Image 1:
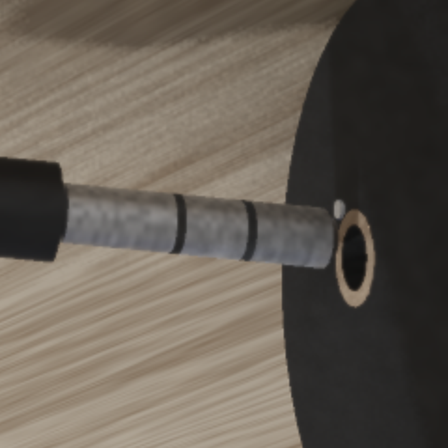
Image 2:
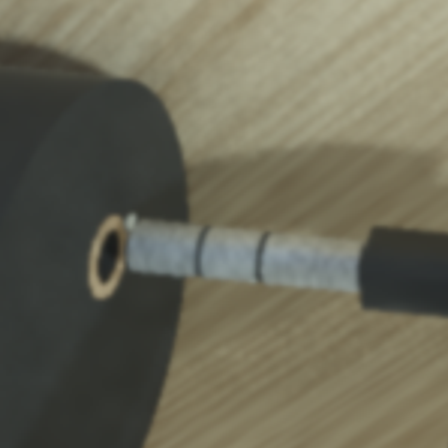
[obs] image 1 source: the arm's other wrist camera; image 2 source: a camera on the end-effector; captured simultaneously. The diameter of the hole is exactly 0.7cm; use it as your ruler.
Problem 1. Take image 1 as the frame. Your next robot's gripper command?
Shift the held piece 1.8 mm down in the image and 1.5 mm closer to the camera. Then slide it straight in.
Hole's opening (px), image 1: [354, 257]
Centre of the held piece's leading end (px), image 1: [330, 238]
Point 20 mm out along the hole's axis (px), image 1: [167, 239]
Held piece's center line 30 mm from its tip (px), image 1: [54, 211]
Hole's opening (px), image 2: [108, 256]
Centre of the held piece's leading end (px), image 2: [131, 244]
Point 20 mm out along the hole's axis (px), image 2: [268, 272]
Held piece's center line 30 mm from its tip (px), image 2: [369, 267]
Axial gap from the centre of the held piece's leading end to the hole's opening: 2.0 mm
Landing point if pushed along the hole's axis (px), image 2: [115, 242]
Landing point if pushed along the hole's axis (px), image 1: [349, 240]

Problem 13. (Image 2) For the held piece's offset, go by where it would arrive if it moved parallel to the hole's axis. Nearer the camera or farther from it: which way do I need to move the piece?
Nearer the camera.

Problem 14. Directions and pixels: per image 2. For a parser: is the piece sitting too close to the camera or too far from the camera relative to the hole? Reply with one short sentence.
It is too far from the camera.
